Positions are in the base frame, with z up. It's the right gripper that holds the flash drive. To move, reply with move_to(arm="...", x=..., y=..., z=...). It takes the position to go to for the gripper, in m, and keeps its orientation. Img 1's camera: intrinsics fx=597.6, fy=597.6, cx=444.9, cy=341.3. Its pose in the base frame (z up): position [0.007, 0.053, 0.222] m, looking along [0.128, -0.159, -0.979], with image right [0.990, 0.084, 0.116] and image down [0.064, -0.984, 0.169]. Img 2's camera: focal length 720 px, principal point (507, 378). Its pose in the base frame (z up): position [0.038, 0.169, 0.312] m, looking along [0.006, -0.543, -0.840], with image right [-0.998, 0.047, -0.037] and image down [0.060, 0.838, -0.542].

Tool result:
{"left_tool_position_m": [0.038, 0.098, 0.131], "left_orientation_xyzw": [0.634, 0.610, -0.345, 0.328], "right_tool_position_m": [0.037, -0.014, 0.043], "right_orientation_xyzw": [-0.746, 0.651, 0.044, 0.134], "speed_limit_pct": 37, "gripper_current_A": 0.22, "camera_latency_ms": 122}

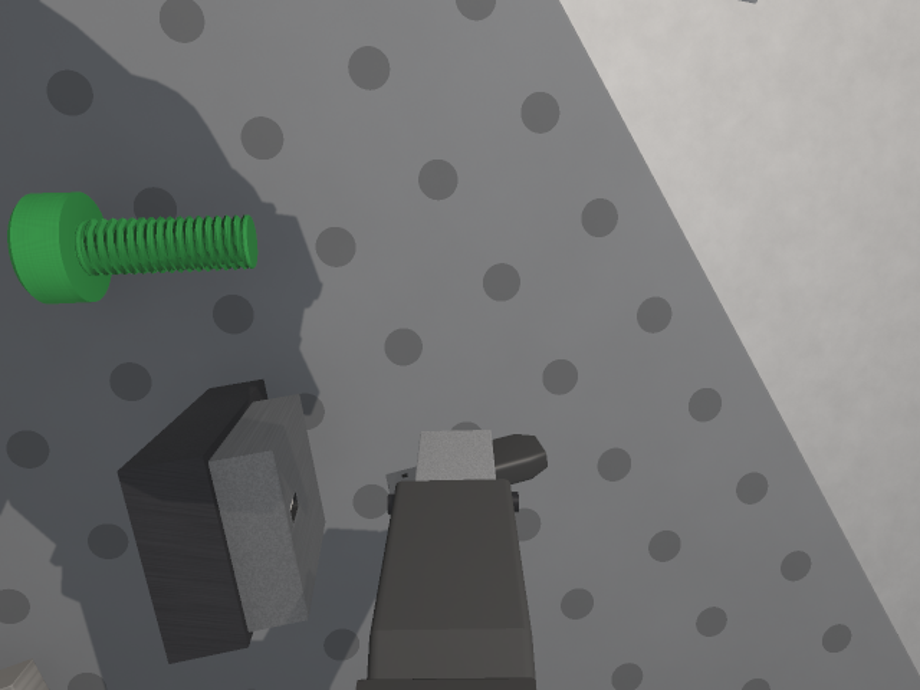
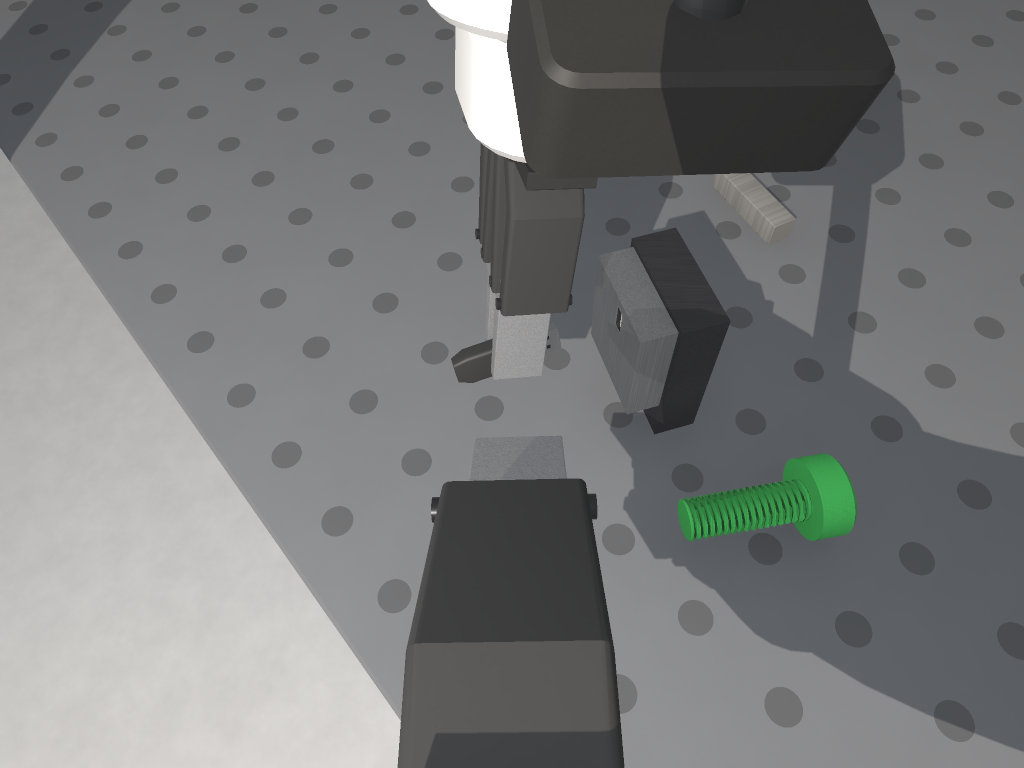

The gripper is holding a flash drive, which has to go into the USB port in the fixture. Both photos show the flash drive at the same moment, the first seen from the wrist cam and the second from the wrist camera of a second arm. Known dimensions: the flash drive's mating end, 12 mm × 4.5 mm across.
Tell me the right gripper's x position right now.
0.037 m
